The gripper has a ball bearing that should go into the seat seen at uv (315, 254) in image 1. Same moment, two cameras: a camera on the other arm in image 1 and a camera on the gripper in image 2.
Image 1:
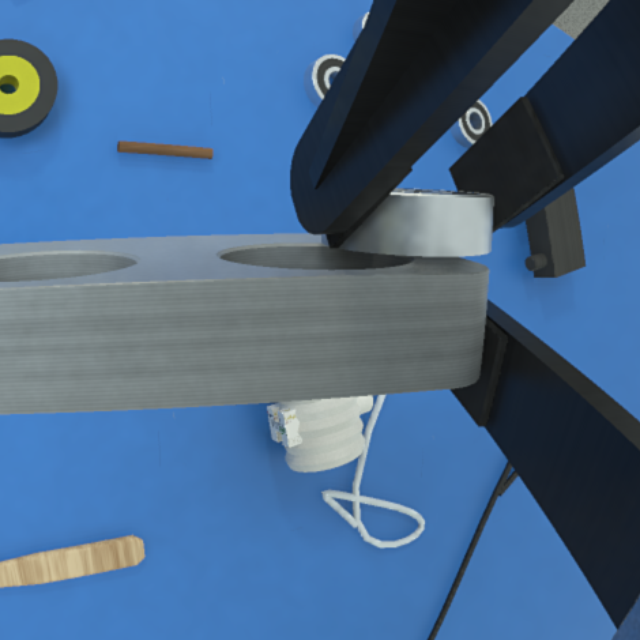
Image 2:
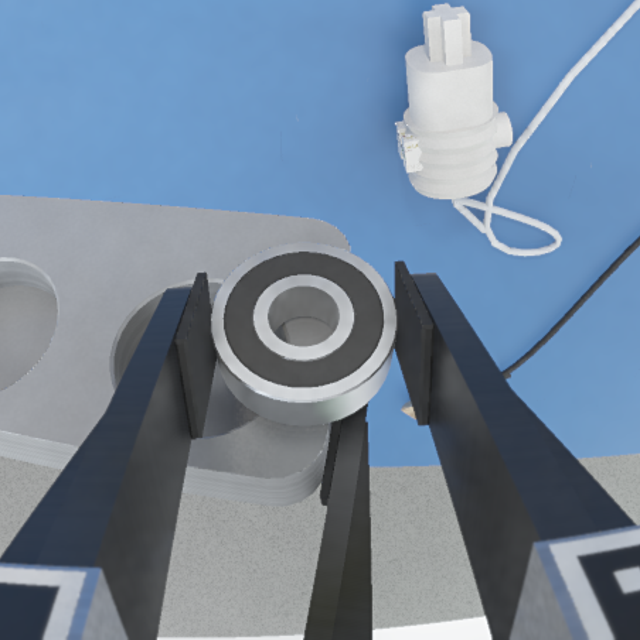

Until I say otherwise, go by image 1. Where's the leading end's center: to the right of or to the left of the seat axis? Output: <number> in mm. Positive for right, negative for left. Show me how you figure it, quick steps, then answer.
Leading end at (406, 244), seat at (315, 254)
Gap along the axis ≈ 0.9 mm
Pushed straight in, it lands at (406, 250)
Its miss has a component of 90.8 px right
Scale that way ≈ 6.17 px/mm
Offset = 90.8 / 6.17 = 14.7 mm
=> 14.7
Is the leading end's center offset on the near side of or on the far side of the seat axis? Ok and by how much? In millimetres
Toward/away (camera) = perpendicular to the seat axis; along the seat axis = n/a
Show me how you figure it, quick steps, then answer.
Image 1: leading end at (406, 244), seat at (315, 254)
Image 2: leading end at (304, 344), seat at (198, 353)
Let g be the gap along the axis, d the offset away from image 1's camera, and s the offset to the right in image 1
s ≈ 14.7 mm
In image 1 it looks 2.0 mm out along the axis: 0.99 g + 0.13 d - 0.01 s = 2.0
In image 2 it looks 16.9 mm across the axis (right is positive): 0.77 d + 0.64 s = 16.9
Solving: g = 0.9 mm, d = 9.7 mm
=> Far side, 9.7 mm
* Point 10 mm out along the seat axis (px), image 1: (315, 189)
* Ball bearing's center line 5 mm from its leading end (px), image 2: (304, 328)
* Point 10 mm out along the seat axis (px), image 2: (188, 322)
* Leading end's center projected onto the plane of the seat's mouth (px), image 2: (304, 347)
